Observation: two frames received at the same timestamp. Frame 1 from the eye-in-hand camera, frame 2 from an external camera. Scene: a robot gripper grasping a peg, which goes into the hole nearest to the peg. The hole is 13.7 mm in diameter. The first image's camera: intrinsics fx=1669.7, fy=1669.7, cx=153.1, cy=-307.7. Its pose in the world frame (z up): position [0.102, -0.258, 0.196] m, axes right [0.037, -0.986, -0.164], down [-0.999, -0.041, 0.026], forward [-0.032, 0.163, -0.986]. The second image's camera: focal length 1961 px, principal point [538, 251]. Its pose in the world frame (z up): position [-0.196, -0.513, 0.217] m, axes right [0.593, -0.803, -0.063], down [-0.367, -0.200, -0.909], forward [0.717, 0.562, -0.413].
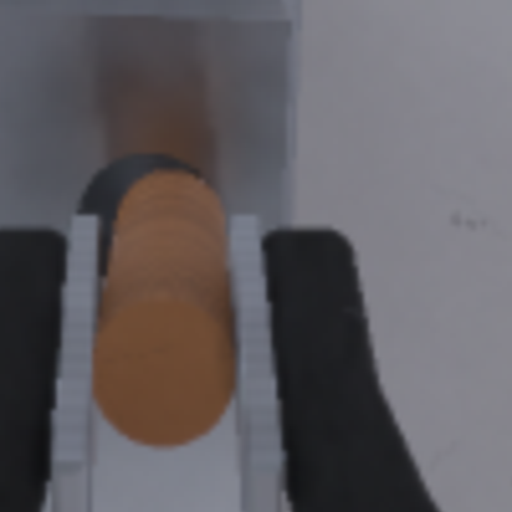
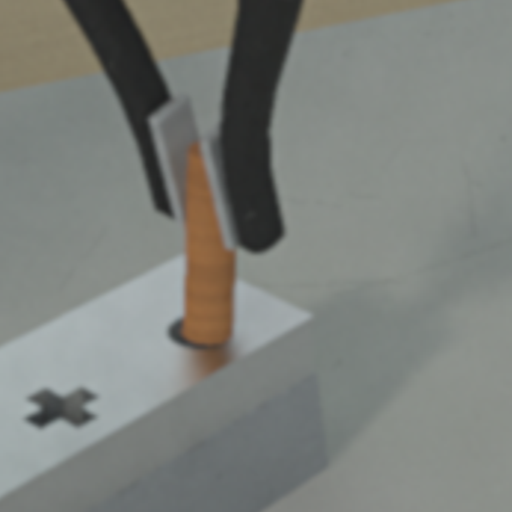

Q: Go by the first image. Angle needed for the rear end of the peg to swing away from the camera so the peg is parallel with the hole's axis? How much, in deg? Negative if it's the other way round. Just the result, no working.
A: +5.2
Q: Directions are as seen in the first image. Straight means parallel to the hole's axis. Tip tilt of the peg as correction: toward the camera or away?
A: As correction, the tip should be tilted 5.2° toward the camera.
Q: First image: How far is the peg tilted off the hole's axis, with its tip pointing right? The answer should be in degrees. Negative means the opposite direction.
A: +1.4
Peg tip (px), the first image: [171, 225]
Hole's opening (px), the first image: [148, 223]
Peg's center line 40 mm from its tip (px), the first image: [163, 370]
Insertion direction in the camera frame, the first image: [0.00, -0.03, 1.00]
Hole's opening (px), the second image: [200, 330]
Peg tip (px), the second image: [208, 332]
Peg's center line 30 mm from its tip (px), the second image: [212, 198]
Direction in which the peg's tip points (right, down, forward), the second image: [-0.10, 0.90, 0.42]
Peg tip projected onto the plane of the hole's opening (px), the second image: [208, 334]
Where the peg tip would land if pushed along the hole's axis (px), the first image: [171, 223]
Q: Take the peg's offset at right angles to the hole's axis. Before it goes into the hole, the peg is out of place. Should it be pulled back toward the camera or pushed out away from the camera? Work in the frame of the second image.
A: Pushed out
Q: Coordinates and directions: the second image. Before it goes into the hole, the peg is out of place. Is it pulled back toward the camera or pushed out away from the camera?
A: Pulled back
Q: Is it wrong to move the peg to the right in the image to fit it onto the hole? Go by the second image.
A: Yes
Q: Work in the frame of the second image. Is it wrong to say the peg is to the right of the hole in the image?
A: No
